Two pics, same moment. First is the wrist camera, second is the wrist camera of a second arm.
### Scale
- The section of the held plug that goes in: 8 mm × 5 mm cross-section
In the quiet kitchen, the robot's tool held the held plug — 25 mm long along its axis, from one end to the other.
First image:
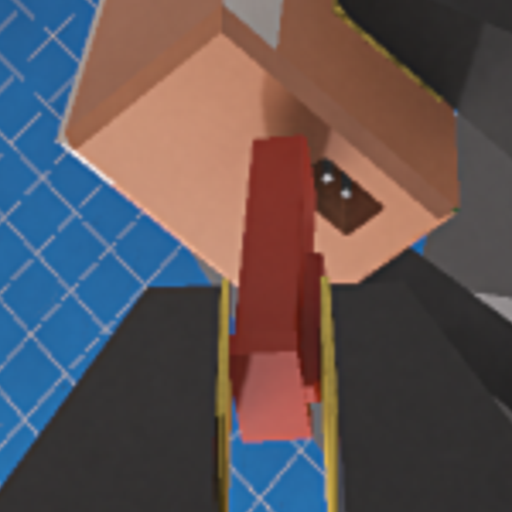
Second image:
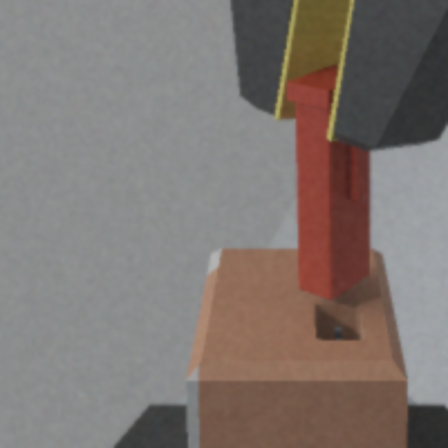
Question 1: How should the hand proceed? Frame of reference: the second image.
Swing the held plug's tail end 3° to the far side, pivoting on its tip. Turn it 38° counterclockwise, as seen from its tail end. Move the held plug 6 mm to the near side. Then guide it straight in.

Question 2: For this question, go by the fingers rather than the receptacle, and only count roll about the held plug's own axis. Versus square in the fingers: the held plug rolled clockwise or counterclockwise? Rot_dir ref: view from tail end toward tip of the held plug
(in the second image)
Counterclockwise
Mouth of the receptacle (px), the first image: (336, 196)
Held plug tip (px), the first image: (284, 168)
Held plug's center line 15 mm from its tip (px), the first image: (275, 295)
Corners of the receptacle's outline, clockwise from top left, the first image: (285, 185), (325, 155), (386, 208), (346, 237)
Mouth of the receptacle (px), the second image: (338, 321)
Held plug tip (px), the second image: (334, 282)
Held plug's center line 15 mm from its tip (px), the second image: (333, 162)
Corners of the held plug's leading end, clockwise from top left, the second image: (296, 290), (337, 264), (371, 275), (332, 302)
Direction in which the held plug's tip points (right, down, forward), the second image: [0.02, 0.96, 0.27]
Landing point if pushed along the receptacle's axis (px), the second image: (334, 295)
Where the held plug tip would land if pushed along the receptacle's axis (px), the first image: (285, 156)

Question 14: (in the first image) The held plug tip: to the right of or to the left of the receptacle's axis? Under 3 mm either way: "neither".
Left

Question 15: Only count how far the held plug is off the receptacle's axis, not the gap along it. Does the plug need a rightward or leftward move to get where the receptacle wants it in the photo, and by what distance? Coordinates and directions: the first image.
Rightward, 5 mm

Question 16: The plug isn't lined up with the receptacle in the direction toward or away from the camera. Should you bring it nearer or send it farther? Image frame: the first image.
Farther

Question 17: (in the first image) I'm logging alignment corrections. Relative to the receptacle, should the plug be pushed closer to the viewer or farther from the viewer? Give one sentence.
It should be pushed farther from the viewer.
